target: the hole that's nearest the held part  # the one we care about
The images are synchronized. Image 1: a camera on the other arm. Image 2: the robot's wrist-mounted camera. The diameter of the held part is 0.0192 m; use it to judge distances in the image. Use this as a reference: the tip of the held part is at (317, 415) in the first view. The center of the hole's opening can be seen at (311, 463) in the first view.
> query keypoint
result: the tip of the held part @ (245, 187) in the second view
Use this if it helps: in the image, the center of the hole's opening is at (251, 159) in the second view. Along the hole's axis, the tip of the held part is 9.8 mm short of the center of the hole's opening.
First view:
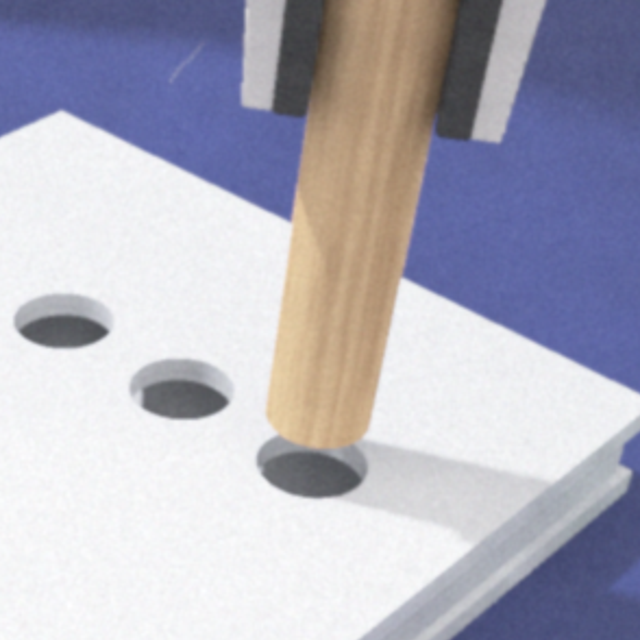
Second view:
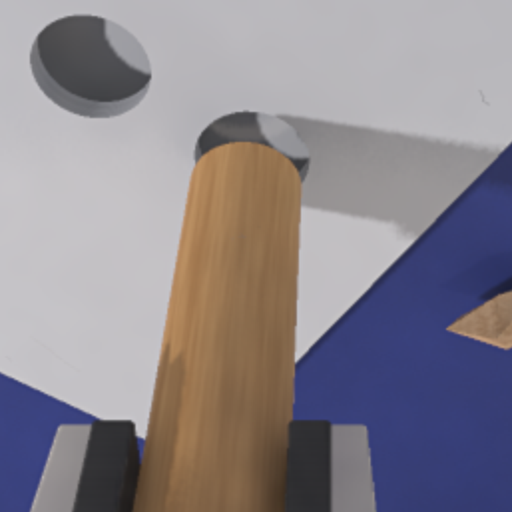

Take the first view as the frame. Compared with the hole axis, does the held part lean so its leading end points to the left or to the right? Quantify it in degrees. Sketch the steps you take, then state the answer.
Leading end at (317, 415)
50 mm back along its center line: (364, 151)
If it were straight, that would be at (352, 150)
The difference has a component of 12.6 px to the right
At about 6.44 px/mm, that's 12.6 / 6.44 = 2.0 mm
Its tail end leans asin(2.0 / 50) = 2° that way, so its leading end points to the left
Answer: Left, 2°
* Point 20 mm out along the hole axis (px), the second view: (239, 231)
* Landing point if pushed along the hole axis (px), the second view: (251, 153)
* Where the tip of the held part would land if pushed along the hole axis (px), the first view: (312, 459)
